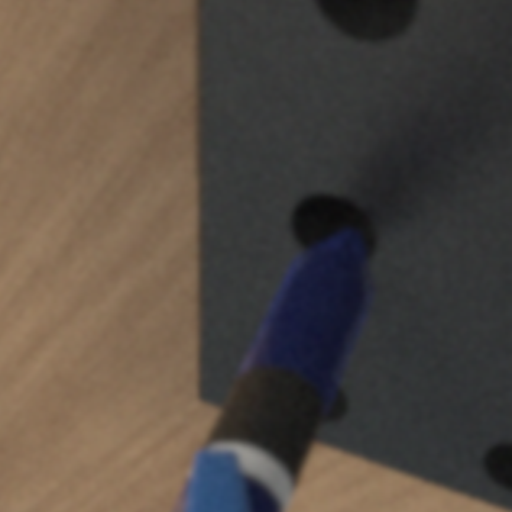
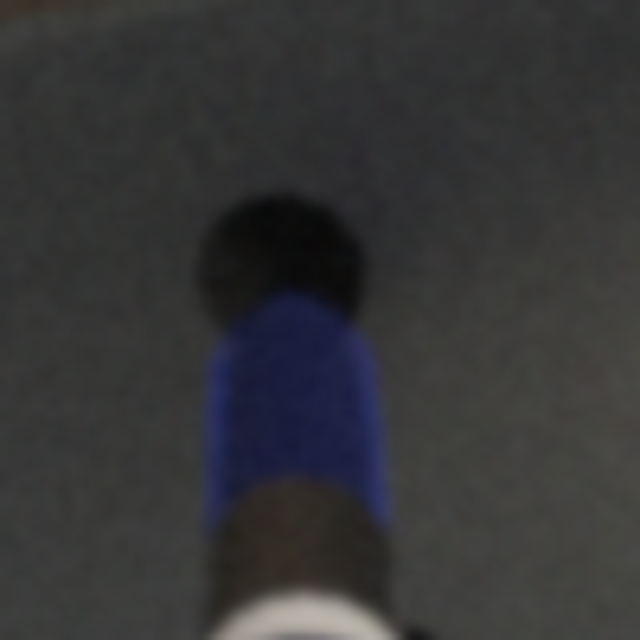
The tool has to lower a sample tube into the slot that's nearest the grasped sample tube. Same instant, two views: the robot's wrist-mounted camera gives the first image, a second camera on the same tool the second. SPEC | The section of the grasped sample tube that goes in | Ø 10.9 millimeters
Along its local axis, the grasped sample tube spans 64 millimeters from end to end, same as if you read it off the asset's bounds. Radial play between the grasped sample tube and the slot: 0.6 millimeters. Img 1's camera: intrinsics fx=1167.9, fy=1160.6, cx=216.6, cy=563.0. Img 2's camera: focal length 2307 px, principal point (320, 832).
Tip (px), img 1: (351, 239)
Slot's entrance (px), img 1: (333, 231)
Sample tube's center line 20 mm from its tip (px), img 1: (307, 337)
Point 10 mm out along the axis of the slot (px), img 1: (304, 283)
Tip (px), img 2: (290, 314)
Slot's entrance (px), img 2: (281, 276)
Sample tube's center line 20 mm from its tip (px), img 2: (295, 458)
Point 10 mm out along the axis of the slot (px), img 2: (263, 336)
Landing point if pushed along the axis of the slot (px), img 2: (291, 312)
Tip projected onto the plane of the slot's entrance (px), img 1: (352, 237)

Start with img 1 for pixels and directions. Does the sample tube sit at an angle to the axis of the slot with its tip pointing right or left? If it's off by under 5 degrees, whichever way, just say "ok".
ok

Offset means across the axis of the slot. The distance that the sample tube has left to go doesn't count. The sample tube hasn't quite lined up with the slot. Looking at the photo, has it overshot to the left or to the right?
It has overshot to the right.

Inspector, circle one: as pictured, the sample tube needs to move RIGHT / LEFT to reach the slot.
Left

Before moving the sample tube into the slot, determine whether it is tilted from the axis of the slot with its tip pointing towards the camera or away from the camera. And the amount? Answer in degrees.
8 degrees away

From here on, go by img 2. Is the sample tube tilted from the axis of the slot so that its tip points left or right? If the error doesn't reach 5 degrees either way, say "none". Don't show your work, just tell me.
Left

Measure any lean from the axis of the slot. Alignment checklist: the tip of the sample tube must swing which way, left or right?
right
